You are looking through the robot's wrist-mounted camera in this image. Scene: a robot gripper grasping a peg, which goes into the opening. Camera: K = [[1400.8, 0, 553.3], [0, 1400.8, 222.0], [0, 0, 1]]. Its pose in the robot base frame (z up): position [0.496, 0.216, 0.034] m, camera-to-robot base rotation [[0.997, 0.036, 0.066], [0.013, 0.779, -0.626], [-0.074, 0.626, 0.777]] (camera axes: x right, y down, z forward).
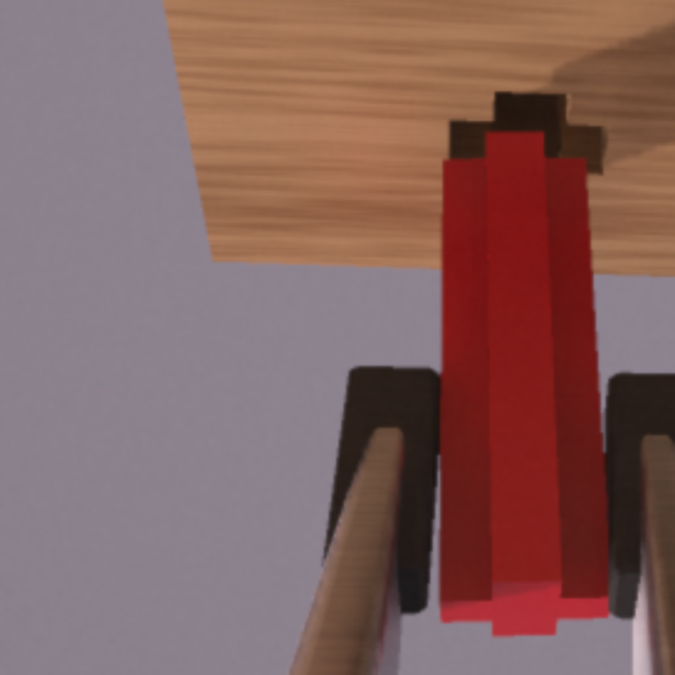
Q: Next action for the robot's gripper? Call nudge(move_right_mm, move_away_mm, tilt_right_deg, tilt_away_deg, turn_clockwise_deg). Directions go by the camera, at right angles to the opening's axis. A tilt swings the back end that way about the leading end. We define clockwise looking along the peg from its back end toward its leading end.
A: nudge(1.5, 0.3, -1, -6, 2)
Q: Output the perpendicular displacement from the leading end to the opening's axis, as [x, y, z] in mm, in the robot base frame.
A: [1.5, 0.0, 0.2]
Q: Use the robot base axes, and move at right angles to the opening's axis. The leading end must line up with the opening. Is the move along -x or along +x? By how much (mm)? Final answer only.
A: +x, 1.5 mm
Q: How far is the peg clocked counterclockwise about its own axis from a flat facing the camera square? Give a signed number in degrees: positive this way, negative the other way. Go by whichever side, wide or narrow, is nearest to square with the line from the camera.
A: -2
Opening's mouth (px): [527, 148]
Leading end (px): [514, 174]
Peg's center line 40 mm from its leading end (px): [523, 541]
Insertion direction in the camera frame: [-0.01, -0.78, 0.63]
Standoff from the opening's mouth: 4.0 mm
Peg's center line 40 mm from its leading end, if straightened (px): [511, 522]
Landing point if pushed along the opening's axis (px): [514, 146]
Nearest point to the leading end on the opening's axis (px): [527, 176]
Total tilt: 6°
